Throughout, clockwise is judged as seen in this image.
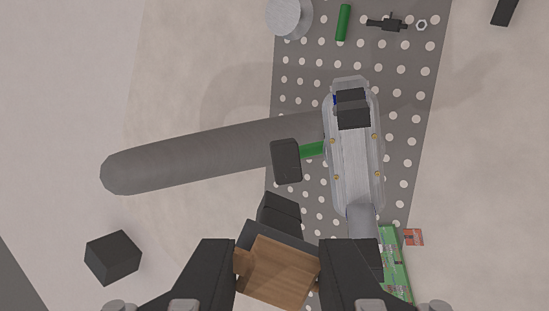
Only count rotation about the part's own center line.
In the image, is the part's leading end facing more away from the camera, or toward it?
Away
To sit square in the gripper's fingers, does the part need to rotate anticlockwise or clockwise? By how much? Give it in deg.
Anticlockwise, 24 deg
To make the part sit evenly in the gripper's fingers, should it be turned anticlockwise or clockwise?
Anticlockwise
